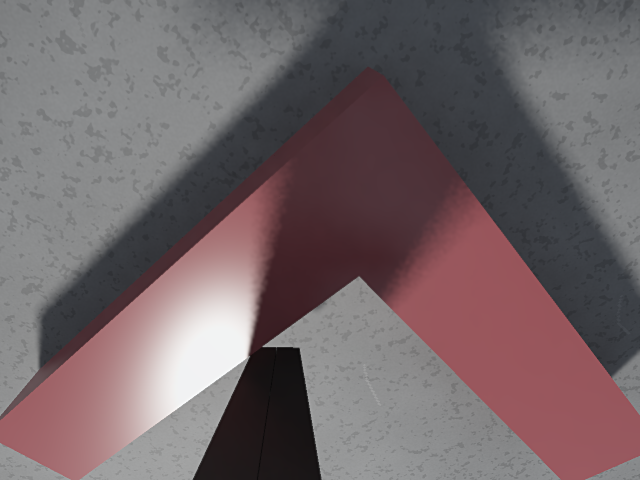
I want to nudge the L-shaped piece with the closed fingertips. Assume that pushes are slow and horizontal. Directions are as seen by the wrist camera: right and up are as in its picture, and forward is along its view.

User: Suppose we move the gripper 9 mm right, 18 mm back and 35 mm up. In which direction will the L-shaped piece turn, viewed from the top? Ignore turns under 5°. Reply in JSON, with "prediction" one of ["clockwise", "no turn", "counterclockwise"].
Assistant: {"prediction": "clockwise"}

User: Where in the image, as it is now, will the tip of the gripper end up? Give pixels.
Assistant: (306, 238)

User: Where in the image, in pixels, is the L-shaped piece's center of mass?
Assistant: (336, 319)

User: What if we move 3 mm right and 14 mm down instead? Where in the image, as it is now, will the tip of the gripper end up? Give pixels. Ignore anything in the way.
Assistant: (287, 413)

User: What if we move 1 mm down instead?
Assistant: (278, 368)

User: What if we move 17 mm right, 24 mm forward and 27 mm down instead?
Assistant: (335, 420)

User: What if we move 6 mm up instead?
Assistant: (278, 341)
